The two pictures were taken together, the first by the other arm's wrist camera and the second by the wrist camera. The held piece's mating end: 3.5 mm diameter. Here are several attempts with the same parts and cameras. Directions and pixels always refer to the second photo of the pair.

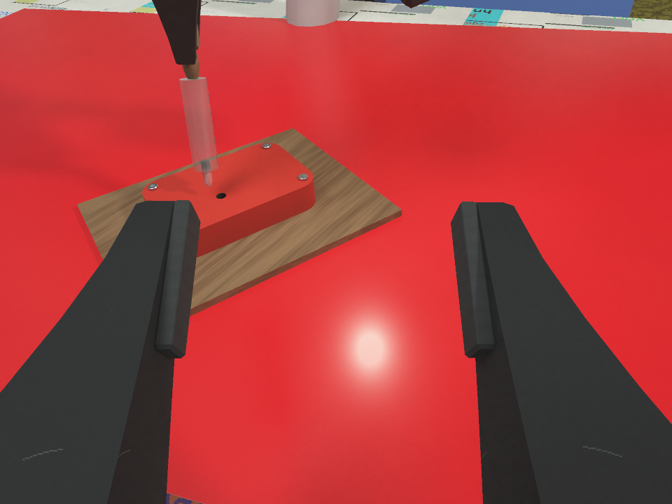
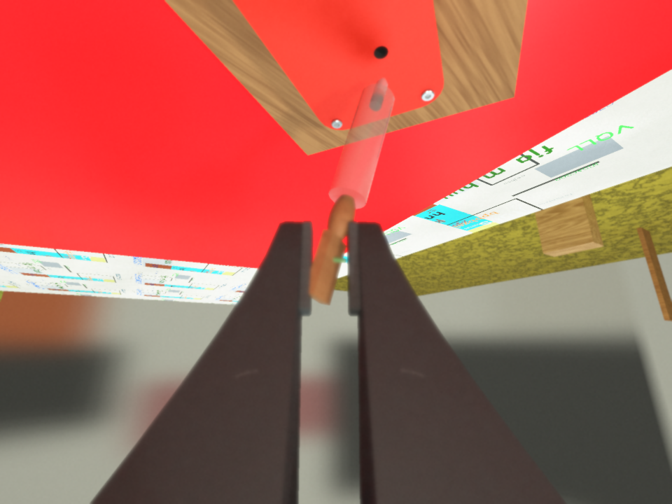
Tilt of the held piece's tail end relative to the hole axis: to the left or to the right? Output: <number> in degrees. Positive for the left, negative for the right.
15
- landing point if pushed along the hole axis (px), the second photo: (382, 64)

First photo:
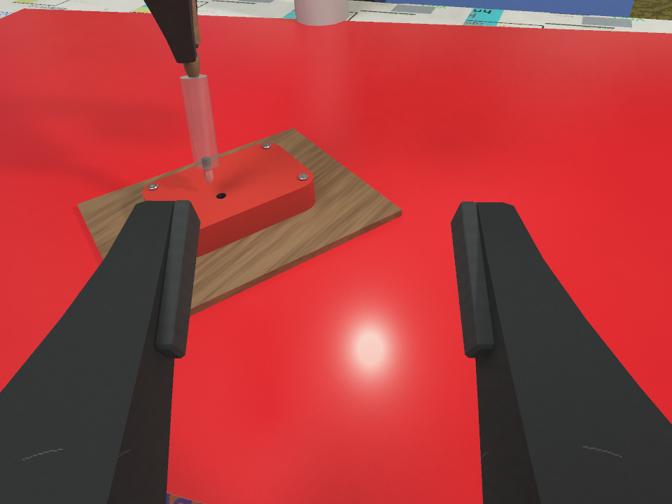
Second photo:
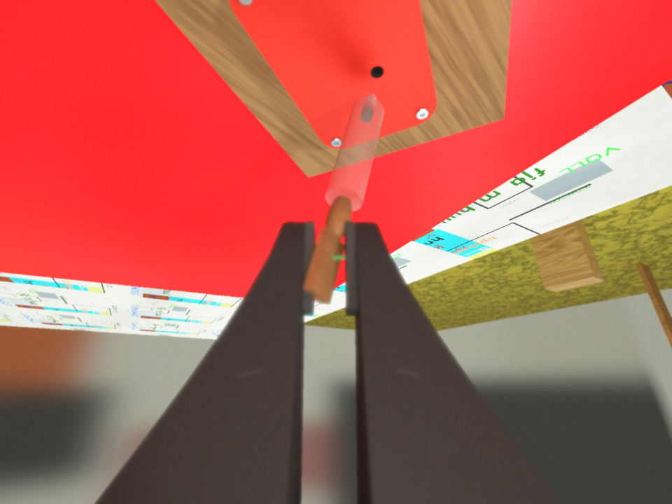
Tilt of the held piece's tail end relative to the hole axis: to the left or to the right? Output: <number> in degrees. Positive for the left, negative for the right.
13
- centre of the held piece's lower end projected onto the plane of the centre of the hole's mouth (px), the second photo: (371, 82)
